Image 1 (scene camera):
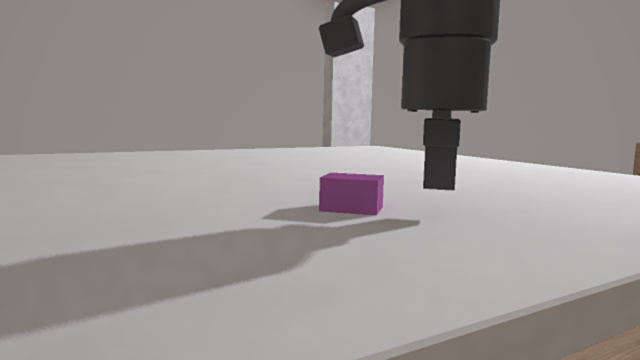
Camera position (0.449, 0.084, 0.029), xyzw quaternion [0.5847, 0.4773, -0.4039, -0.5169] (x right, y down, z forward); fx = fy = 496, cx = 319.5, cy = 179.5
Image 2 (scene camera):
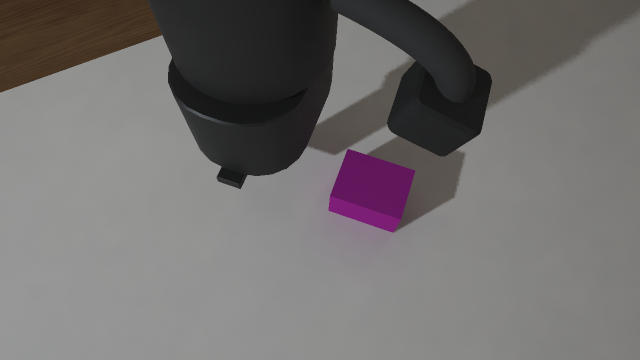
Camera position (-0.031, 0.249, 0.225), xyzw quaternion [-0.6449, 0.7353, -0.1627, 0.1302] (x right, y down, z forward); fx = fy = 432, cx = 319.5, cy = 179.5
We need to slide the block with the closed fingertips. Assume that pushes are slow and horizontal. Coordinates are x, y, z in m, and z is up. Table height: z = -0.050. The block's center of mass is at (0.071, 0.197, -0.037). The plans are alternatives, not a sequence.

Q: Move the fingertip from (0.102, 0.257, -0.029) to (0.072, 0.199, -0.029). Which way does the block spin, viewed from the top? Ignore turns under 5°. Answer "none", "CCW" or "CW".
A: none

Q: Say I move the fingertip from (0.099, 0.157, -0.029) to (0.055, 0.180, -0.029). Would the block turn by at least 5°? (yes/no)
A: yes
